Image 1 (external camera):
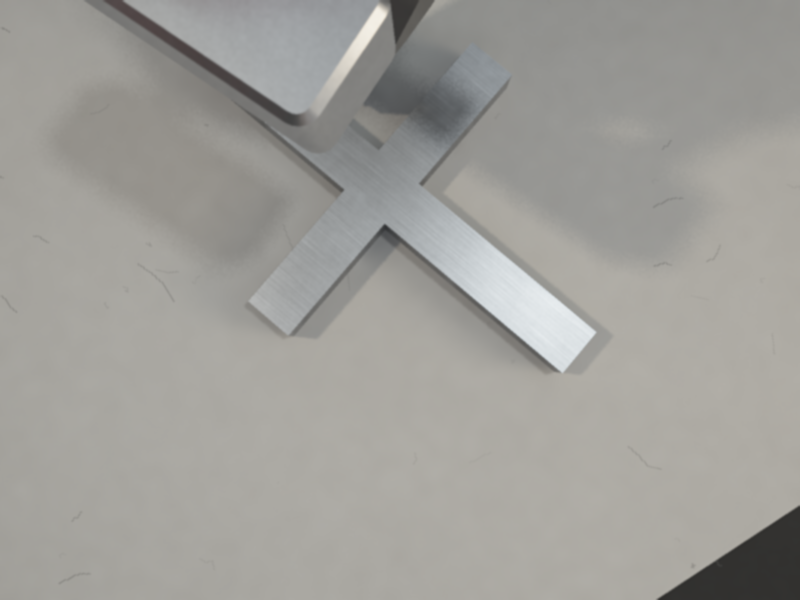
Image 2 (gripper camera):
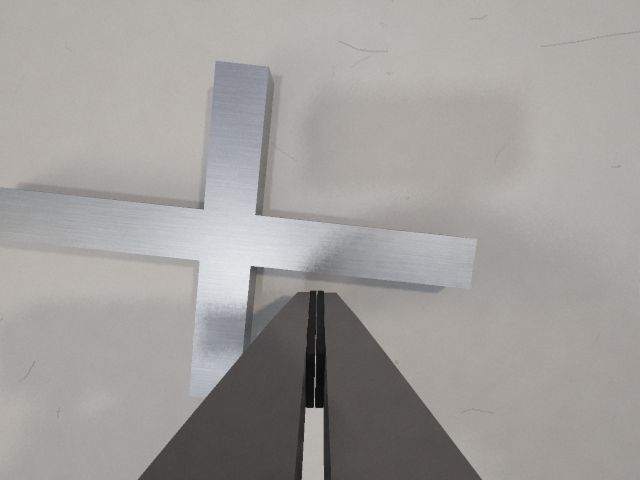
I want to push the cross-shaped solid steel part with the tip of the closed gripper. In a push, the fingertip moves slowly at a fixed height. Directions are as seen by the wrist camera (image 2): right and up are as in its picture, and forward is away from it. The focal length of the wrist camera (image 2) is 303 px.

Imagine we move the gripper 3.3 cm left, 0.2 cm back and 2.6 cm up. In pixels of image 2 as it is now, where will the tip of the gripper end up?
(218, 234)

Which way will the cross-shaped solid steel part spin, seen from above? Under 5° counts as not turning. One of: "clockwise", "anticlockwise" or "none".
none
